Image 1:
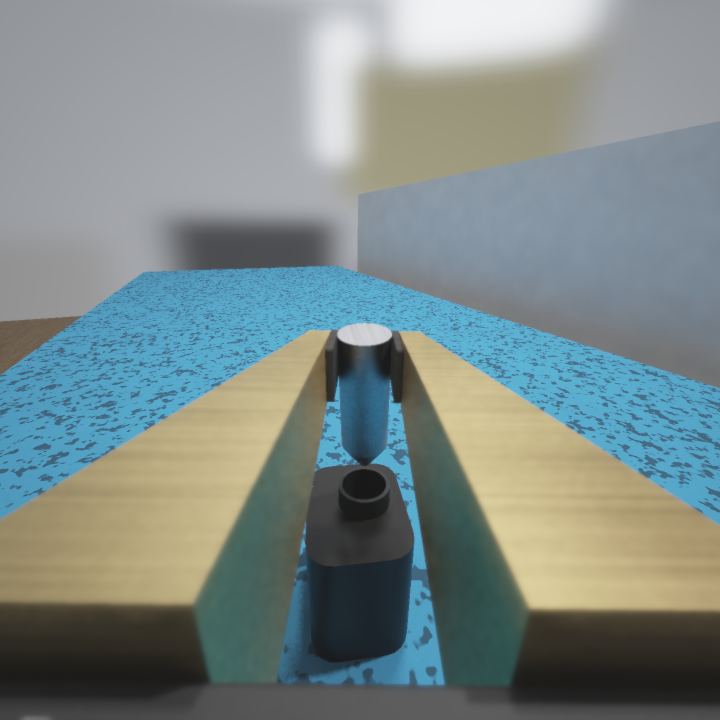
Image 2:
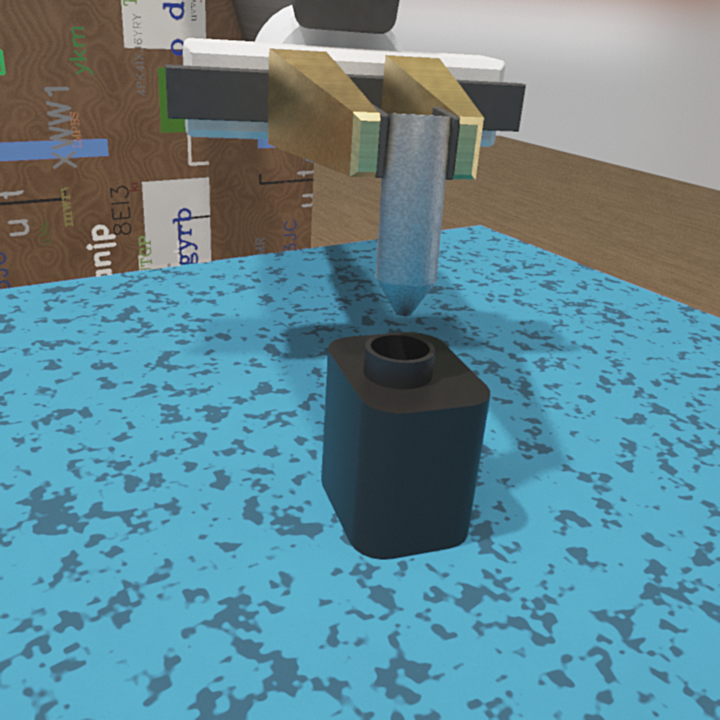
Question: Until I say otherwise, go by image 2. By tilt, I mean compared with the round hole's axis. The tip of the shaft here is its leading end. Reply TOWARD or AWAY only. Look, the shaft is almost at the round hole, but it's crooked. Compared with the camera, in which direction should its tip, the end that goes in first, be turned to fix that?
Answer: AWAY

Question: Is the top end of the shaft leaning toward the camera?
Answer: No
